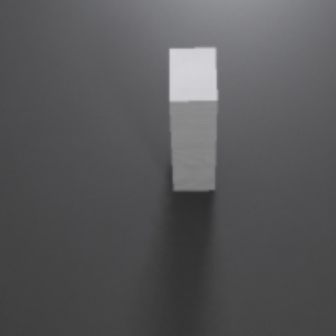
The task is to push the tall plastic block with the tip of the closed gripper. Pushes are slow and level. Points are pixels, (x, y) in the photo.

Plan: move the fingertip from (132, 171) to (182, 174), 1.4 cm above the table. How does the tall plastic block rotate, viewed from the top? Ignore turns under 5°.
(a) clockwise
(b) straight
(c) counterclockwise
c
